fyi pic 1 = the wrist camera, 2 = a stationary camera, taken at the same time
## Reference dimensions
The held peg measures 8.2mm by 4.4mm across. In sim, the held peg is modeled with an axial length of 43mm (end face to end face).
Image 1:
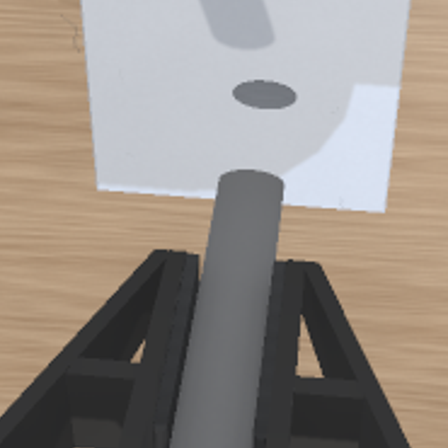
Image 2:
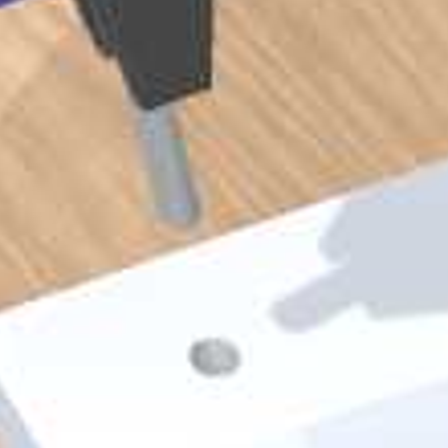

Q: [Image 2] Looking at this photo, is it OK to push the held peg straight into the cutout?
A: Yes. It's lined up and straight, so guide it straight in.
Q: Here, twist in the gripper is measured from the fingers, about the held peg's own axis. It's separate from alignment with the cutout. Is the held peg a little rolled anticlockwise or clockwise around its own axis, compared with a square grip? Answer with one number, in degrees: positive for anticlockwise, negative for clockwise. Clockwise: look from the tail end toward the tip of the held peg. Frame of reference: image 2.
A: 0.0
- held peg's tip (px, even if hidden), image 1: (252, 180)
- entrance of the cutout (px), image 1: (264, 95)
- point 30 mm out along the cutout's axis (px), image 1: (240, 254)
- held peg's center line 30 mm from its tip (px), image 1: (222, 374)
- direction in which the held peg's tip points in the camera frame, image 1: [0.07, -0.61, 0.79]
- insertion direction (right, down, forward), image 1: [0.07, -0.61, 0.79]
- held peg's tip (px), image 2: (179, 215)
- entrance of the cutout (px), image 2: (215, 357)
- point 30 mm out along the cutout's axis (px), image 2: (152, 106)
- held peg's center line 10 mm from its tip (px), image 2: (158, 130)
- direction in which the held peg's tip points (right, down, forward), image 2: [0.16, 0.87, 0.47]
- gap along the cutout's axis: 17 mm
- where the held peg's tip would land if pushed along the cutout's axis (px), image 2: (215, 357)
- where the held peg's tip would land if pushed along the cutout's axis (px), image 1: (264, 95)
